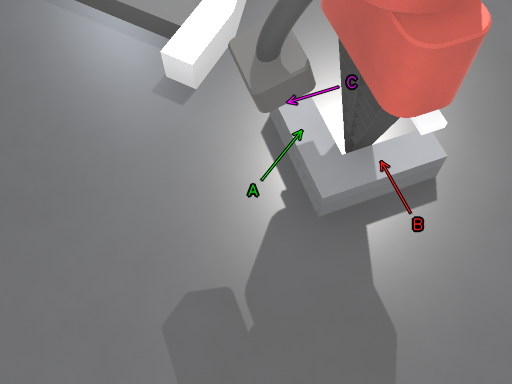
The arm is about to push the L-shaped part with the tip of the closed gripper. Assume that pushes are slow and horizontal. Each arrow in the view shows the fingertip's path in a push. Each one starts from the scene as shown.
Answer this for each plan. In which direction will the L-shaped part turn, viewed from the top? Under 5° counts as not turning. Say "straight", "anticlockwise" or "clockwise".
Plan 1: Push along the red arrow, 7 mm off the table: anticlockwise
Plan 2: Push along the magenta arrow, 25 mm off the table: anticlockwise
